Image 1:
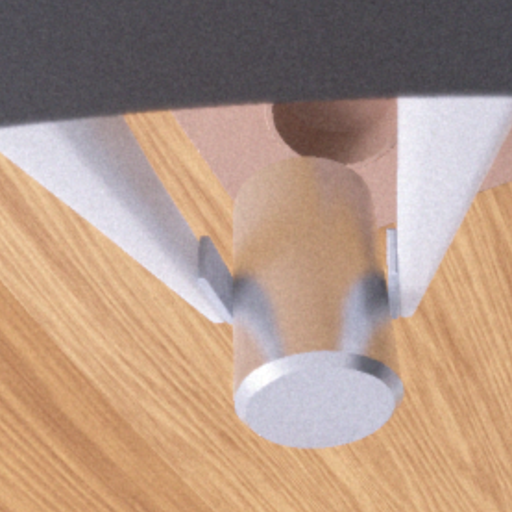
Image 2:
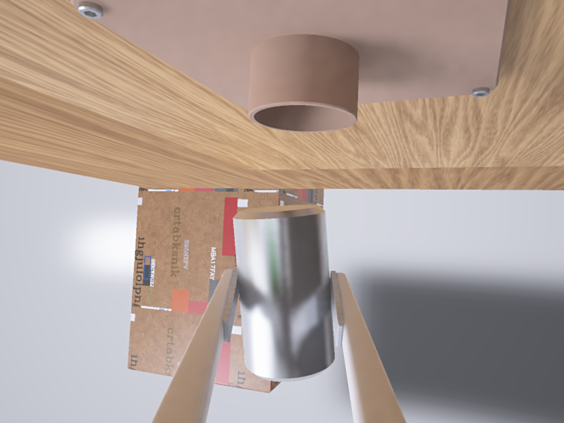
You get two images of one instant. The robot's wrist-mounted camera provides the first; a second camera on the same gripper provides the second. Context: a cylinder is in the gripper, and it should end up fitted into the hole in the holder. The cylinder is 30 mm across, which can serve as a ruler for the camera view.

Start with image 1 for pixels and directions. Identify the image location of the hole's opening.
(335, 112)
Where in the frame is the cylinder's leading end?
(302, 204)
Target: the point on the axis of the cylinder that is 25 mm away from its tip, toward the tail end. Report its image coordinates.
(309, 292)
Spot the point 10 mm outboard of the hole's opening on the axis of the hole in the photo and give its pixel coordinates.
(333, 134)
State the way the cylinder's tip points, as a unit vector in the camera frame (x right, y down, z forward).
[-0.13, -0.81, 0.58]
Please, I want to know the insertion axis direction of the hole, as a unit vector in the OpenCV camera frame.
[-0.01, -0.73, 0.68]
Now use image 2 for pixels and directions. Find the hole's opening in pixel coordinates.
(302, 119)
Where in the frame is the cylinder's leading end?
(278, 208)
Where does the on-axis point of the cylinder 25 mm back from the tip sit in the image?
(284, 283)
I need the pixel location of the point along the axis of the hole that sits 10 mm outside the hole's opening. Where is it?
(301, 151)
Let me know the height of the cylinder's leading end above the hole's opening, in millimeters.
28
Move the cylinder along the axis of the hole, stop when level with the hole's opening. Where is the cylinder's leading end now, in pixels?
(282, 124)
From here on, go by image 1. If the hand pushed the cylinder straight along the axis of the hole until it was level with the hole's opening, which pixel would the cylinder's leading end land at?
(311, 137)
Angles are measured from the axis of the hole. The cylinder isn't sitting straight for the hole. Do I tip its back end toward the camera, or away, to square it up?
Toward
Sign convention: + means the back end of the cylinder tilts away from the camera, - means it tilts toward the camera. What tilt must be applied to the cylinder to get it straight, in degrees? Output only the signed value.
-6.4
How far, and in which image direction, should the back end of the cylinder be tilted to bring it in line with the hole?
7.7° to the left
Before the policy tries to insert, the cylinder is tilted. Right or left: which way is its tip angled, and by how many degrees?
Left, 7.7 degrees
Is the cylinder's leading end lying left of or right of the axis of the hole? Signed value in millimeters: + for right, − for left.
-5
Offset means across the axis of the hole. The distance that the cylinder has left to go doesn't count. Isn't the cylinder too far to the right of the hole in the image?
No
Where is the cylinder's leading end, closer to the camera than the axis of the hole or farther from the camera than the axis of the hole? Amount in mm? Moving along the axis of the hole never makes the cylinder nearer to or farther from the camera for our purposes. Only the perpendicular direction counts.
8 mm farther
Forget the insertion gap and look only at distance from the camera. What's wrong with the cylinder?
Too far from the camera.
